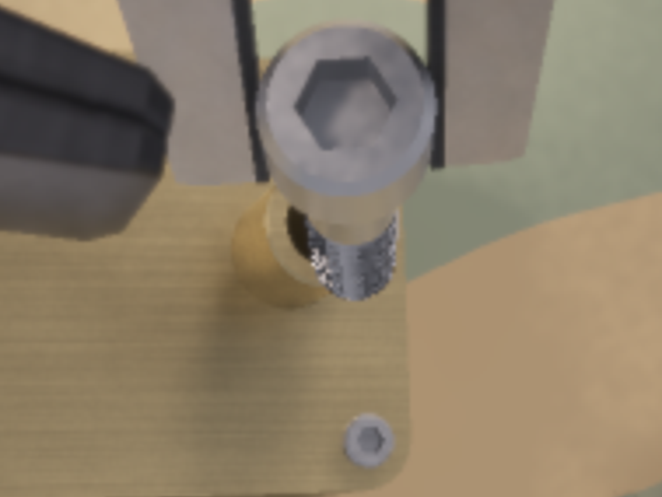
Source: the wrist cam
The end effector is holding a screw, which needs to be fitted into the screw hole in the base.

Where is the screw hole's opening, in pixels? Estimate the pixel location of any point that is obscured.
(325, 224)

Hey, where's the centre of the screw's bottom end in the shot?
(355, 261)

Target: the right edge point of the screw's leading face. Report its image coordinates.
(395, 260)

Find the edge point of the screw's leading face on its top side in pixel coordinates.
(355, 222)

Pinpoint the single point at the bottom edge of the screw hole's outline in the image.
(325, 266)

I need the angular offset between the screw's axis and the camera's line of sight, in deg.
15

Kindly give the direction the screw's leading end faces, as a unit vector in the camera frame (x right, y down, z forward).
[0.05, 0.02, 1.00]

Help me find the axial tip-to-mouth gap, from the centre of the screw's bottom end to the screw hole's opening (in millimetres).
7.3

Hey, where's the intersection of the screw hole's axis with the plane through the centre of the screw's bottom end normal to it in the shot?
(348, 208)

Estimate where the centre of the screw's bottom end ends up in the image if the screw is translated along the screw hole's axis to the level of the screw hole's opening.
(331, 275)

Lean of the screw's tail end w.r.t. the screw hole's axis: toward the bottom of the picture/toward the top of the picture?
Up

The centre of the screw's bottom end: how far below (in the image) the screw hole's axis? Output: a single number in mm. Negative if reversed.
5.0

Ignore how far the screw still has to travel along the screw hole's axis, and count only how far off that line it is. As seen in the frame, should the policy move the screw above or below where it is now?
Above

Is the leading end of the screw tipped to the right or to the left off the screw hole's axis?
Right
